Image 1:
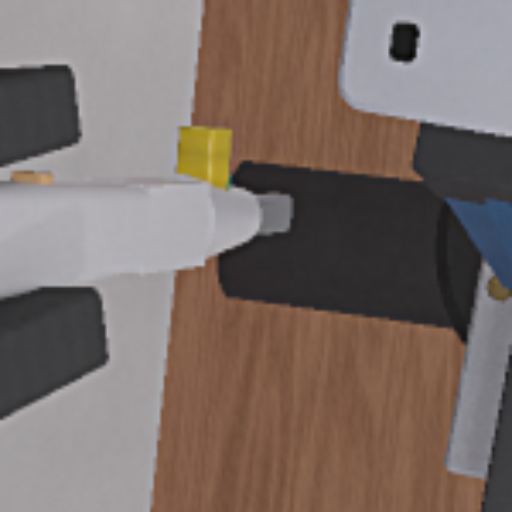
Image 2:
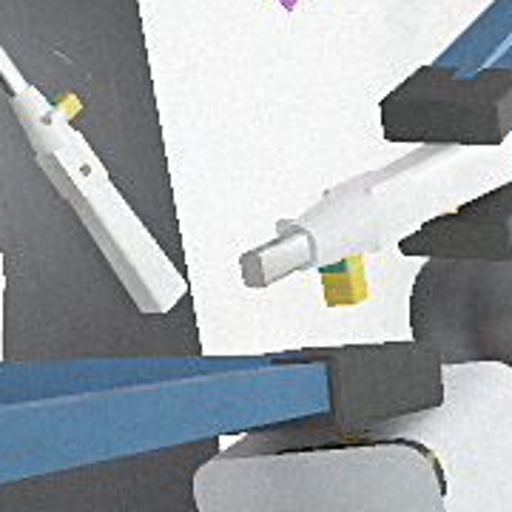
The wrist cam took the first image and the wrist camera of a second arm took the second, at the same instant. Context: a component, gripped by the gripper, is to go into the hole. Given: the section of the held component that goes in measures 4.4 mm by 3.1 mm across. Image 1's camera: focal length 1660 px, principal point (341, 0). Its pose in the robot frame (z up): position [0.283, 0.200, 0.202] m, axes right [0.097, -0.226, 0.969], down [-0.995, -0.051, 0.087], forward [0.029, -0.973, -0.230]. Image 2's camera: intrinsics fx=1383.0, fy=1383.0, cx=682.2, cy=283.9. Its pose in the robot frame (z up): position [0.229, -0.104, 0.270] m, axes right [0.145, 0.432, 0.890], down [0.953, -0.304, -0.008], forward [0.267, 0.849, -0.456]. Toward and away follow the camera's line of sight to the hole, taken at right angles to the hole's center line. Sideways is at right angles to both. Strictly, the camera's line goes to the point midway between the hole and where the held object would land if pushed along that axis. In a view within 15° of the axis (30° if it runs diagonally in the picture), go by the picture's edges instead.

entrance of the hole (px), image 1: (404, 42)
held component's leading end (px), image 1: (279, 212)
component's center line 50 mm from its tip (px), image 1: (35, 233)
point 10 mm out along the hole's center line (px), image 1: (371, 38)
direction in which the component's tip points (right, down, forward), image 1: [0.41, 0.08, 0.91]
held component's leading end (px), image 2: (252, 271)
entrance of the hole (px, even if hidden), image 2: (384, 441)
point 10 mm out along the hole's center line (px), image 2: (422, 408)
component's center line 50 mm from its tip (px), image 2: (434, 178)
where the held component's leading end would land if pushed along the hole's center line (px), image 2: (246, 274)
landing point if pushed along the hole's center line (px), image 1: (284, 211)
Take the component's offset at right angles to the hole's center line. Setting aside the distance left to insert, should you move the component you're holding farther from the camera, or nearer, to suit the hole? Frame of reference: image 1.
Nearer
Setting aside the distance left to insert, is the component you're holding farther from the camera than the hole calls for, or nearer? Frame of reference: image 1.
Farther
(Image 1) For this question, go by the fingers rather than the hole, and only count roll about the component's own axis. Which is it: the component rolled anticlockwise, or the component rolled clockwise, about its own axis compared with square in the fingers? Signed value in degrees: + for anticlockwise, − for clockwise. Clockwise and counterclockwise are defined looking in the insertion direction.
-7.0
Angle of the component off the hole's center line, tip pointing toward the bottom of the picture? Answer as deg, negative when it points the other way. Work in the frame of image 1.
0.8
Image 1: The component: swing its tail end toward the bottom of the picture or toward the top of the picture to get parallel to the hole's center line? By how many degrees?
down, 0.8°
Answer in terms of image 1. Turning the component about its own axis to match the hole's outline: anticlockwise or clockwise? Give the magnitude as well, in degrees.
clockwise, 5.4°
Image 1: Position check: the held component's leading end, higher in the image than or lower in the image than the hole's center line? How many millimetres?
lower, 19.5 mm
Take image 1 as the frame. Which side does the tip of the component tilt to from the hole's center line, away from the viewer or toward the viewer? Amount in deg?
toward, 0.4°
